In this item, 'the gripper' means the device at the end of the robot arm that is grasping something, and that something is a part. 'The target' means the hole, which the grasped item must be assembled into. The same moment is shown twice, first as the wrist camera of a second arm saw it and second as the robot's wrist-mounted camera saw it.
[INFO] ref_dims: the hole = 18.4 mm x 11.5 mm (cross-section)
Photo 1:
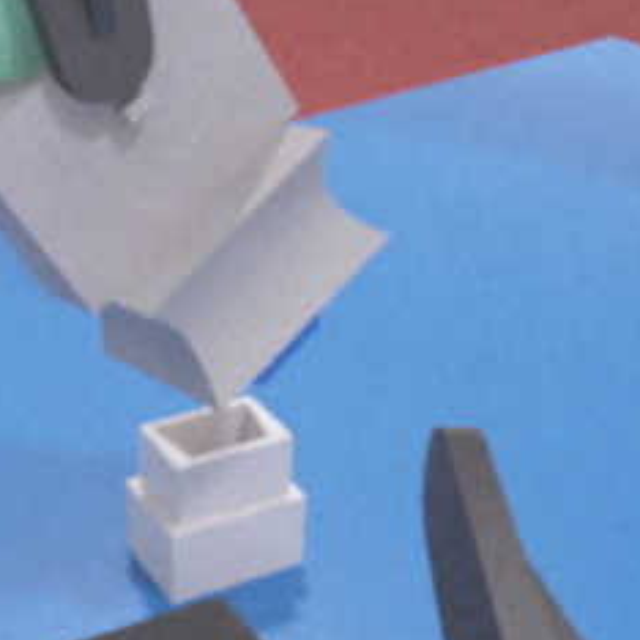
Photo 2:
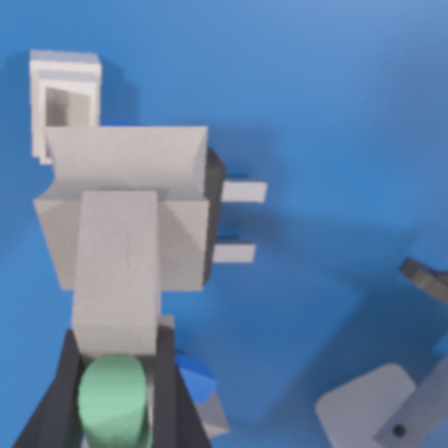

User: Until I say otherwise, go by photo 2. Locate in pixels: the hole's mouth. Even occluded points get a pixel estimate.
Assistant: (68, 124)
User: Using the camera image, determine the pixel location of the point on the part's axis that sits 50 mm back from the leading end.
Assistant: (123, 332)
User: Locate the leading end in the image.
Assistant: (131, 144)
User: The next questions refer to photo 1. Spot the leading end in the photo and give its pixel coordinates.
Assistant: (272, 348)
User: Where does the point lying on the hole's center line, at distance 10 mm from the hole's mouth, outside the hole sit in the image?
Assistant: (215, 378)
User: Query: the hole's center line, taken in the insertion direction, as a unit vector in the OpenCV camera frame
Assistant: [0.03, 0.83, 0.56]
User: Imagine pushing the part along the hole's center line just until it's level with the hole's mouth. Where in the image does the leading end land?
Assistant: (267, 468)
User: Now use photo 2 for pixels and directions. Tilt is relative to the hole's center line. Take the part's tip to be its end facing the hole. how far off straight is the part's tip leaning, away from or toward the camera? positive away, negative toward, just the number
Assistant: -28°
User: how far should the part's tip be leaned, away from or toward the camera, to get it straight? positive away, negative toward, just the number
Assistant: +28°
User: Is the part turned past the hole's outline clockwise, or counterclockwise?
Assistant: counterclockwise
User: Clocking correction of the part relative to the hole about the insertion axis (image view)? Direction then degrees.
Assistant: CW 8 deg
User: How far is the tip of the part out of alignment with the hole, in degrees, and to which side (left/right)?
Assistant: 15 degrees, right
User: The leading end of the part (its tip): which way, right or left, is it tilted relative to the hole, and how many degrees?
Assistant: Right, 15°
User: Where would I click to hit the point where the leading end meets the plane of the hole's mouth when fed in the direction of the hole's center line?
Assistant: (121, 118)
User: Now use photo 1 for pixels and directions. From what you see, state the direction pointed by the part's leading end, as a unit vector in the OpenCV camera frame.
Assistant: [0.54, 0.63, 0.56]
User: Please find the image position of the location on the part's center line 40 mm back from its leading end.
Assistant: (133, 148)
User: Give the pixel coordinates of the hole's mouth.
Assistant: (215, 430)
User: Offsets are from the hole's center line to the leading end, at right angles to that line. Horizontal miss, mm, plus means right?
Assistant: 9 mm
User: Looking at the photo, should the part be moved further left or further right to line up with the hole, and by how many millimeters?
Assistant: Further left, 9 mm
